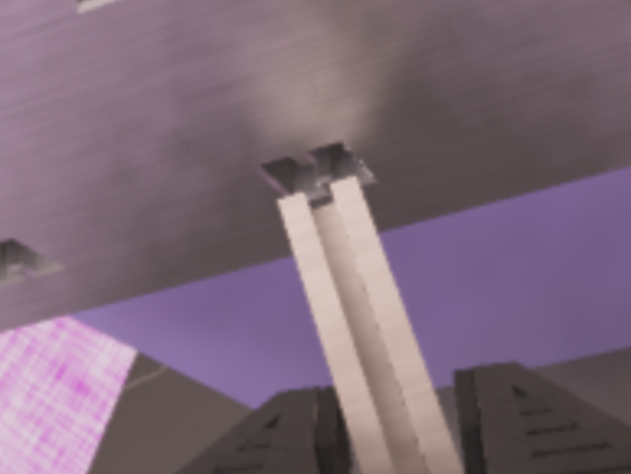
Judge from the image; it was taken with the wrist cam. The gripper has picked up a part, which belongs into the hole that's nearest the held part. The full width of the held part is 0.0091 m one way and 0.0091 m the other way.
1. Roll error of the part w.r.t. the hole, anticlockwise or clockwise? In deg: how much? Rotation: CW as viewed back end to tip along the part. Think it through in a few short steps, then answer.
Across its tip, its midline runs from (286, 228) to (362, 204)
Matched to the hole, that would run from (290, 235) to (358, 197)
So it's rolled about 16° clockwise
Answer: Clockwise, 16°
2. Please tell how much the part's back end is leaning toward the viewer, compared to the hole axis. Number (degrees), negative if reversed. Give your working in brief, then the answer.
If it were straight, the part would be seen about 65° from end-on
It's seen about 45° from end-on
Its back end leans 65 - 45 = 20° toward the viewer, so its tip points away from the viewer
Answer: +20
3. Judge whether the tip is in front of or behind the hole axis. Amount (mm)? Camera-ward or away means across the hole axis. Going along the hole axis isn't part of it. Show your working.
Tip at (324, 216), hole at (316, 174)
Gap along the axis ≈ 4.6 mm
Pushed straight in, it lands at (320, 180)
Its miss has a component of 6.0 px away from the viewer
Scale that way ≈ 4.12 px/mm
Offset = 6.0 / 4.12 = 1.5 mm
Answer: Behind, 1.5 mm
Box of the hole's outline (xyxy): [261, 145, 368, 201]
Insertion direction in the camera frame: [-0.10, -0.97, 0.21]
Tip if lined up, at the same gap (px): (319, 211)
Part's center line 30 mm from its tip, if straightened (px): (350, 468)
